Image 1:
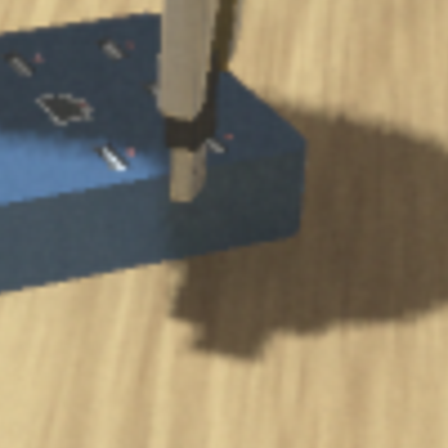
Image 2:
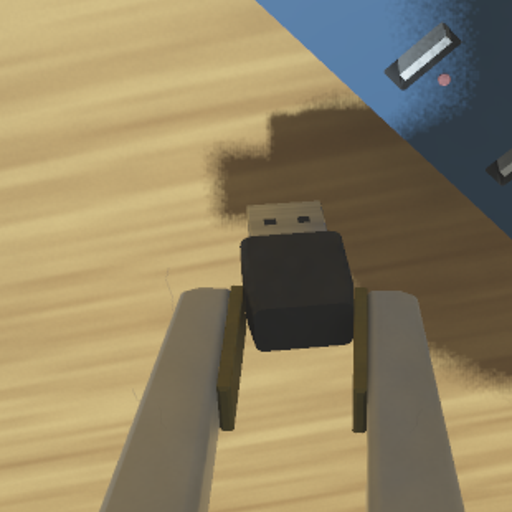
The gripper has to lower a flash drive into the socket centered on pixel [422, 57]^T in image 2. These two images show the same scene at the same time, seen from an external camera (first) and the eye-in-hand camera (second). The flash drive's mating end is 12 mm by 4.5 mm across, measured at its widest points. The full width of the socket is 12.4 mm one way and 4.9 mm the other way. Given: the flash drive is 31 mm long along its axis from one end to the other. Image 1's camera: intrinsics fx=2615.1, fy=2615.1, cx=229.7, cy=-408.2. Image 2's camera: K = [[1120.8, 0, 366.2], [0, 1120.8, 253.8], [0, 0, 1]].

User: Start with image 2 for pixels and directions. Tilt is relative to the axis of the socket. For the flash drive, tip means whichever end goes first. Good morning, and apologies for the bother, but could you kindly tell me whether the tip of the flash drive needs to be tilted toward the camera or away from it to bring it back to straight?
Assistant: Toward
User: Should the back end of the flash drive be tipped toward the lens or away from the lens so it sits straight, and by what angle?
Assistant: Away from the lens, 3.0°
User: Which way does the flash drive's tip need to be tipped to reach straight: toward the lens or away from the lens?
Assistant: Toward the lens, by 3.0°.
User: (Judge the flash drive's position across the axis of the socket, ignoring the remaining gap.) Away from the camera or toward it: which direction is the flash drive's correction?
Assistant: Toward the camera.
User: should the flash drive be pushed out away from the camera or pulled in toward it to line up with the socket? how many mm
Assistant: pulled in toward the camera, 23.0 mm
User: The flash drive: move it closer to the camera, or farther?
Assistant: Closer
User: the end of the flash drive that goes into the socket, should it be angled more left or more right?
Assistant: right
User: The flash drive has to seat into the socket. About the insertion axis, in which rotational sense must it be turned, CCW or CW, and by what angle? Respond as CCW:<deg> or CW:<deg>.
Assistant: CCW:43.8
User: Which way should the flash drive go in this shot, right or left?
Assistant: It should go right.
